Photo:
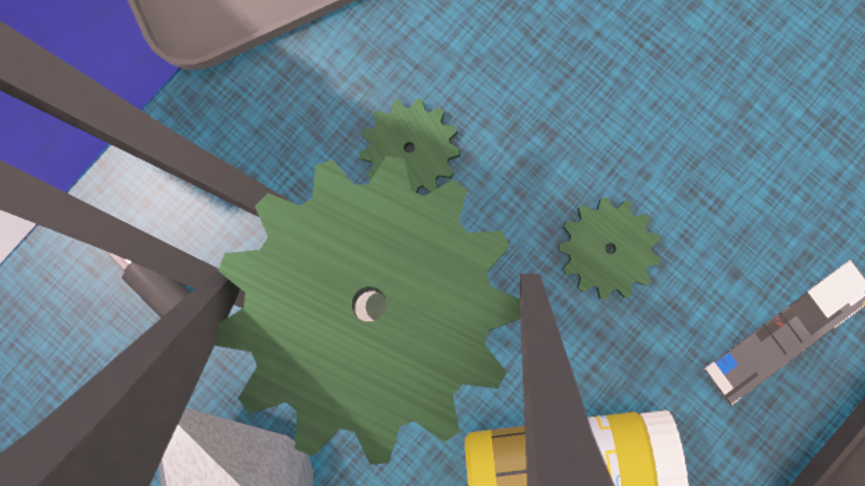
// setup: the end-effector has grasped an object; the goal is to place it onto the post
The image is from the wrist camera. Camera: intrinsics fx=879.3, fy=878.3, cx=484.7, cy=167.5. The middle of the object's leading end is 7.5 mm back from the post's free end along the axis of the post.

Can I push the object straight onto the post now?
Not yet. Shift the object 0.9 mm right and 0.8 mm up in the image. Then push it straight on.

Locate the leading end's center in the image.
(371, 307)

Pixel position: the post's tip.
(380, 306)

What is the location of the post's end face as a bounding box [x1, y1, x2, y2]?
[365, 292, 394, 321]

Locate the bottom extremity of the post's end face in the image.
(379, 321)

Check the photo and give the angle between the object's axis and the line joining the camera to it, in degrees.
4.9

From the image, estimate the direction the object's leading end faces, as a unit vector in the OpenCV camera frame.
[-0.08, 0.23, 0.97]

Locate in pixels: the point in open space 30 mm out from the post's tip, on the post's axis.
(366, 289)

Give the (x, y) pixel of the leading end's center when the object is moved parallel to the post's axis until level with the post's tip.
(374, 311)

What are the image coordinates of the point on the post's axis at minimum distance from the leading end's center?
(377, 302)
